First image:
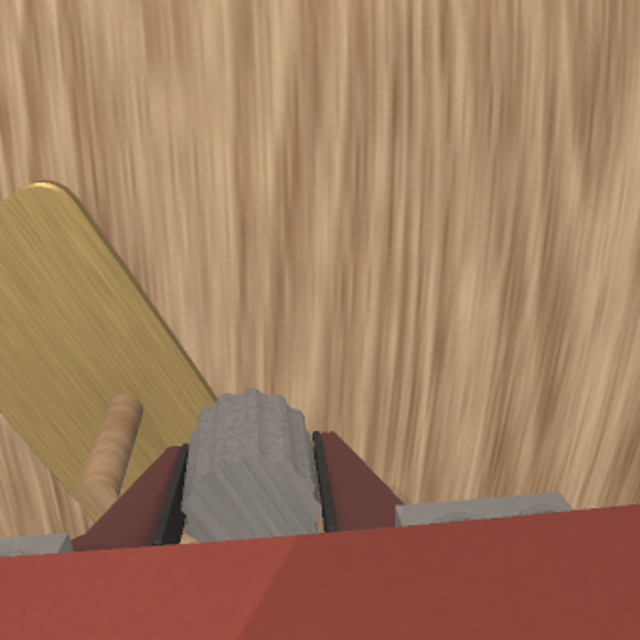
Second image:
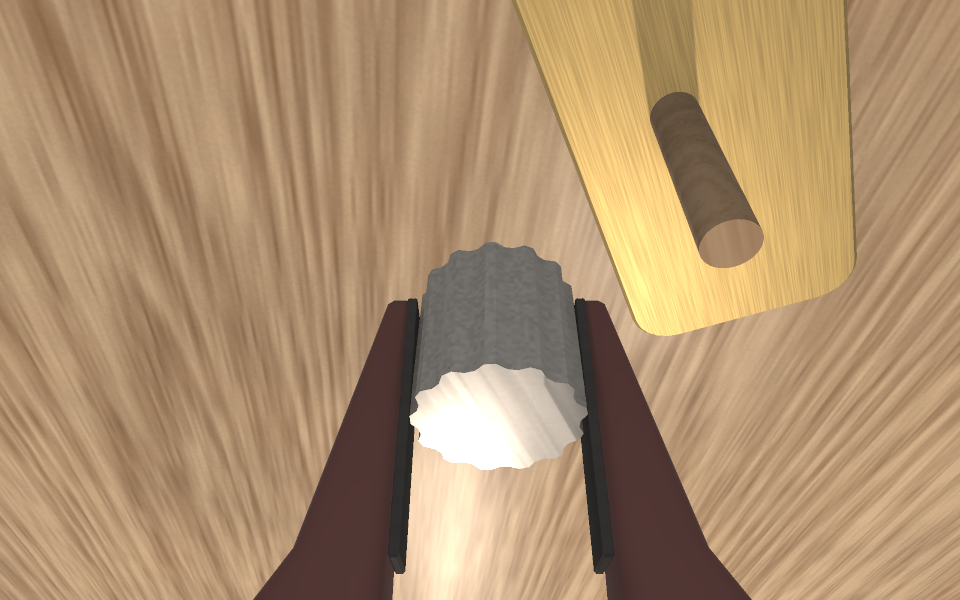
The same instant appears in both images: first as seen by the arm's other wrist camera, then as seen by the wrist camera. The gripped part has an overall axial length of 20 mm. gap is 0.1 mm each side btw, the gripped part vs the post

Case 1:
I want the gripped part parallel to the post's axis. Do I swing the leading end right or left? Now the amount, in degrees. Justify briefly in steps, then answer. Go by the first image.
Leading end at [250, 442]
20 mm back along its center line: [251, 513]
If it were straight, that would be at [249, 513]
The difference has a component of 1.9 px right
At about 6.83 px/mm, that's 1.9 / 6.83 = 0.3 mm
Its tail end leans asin(0.3 / 20) = 1° that way, so its leading end points left
Final answer: Right, 1°
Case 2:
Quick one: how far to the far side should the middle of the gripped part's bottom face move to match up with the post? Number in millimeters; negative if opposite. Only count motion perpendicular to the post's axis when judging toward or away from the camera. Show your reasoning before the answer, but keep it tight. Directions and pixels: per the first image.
The first image: leading end at [250, 442], post at [96, 497]
The second image: leading end at [497, 300], post at [731, 244]
Let g be the gap along the axis, d the offset away from the first image's camera, and s the offset to the right in the first image
s ≈ 25.1 mm
In the first image it looks -17.1 mm out along the axis: 0.62 g + 0.77 d - 0.13 s = -17.1
In the second image it looks -4.9 mm out along the axis: 0.69 g - 0.46 d - 0.56 s = -4.9
Solving: g = 0.8 mm, d = -18.6 mm
Final answer: 18.6
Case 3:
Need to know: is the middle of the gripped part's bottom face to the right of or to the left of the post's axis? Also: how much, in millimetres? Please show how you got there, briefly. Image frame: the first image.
Leading end at [250, 442], post at [96, 497]
Gap along the axis ≈ 0.9 mm
Pushed straight on, it lands at [250, 439]
Its miss has a component of 141.1 px right
Scale that way ≈ 5.62 px/mm
Offset = 141.1 / 5.62 = 25.1 mm
Final answer: Right, 25.1 mm
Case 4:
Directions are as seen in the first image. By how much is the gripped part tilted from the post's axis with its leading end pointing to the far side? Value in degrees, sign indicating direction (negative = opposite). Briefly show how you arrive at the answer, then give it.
Leading end at [250, 442]
20 mm back along its center line: [251, 513]
If it were straight, that would be at [249, 513]
The difference has a component of 0.5 px to the near side
At about 5.54 px/mm, that's 0.5 / 5.54 = 0.1 mm
Its tail end leans asin(0.1 / 20) = 0° that way
Final answer: 0
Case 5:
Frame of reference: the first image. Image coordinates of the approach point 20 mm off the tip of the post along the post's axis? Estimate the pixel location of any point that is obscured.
[72, 569]
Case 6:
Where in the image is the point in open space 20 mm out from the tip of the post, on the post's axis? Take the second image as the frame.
[782, 363]
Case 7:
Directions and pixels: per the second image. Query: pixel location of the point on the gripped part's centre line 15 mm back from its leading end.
[497, 386]
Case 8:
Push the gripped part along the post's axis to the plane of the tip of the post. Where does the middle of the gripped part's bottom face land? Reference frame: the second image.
[497, 295]
